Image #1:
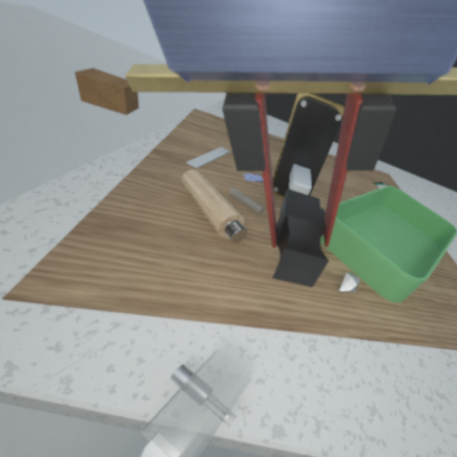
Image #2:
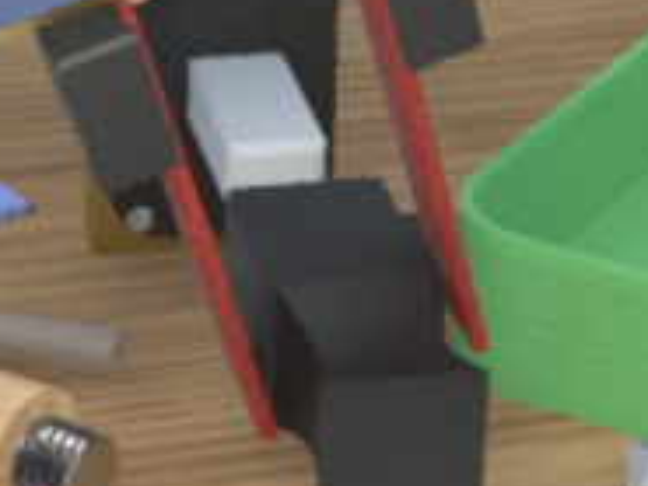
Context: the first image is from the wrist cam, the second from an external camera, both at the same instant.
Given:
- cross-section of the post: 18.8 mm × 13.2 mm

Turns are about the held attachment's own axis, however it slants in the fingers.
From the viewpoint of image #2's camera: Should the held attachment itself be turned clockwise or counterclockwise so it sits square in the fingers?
Counterclockwise
